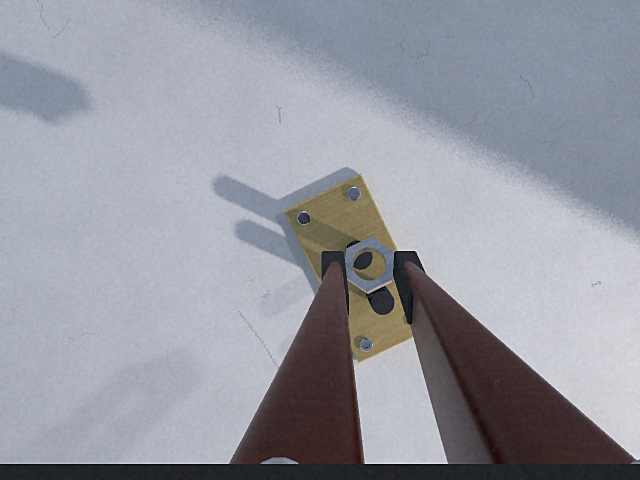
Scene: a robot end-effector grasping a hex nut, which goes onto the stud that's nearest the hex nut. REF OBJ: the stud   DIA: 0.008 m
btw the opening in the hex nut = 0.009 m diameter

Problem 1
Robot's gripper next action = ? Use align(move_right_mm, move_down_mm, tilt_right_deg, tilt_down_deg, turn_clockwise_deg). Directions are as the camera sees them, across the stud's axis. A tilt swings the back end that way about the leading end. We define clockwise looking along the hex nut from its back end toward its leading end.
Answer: align(-0.5, 0.1, 5, 16, 0)
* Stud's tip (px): (360, 257)
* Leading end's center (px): (369, 267)
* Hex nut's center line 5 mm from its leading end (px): (369, 264)
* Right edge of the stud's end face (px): (372, 257)
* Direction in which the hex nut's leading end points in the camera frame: [0.08, 0.20, 0.98]
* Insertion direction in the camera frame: [0.00, -0.07, 1.00]
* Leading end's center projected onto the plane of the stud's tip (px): (362, 257)
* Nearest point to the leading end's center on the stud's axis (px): (367, 268)
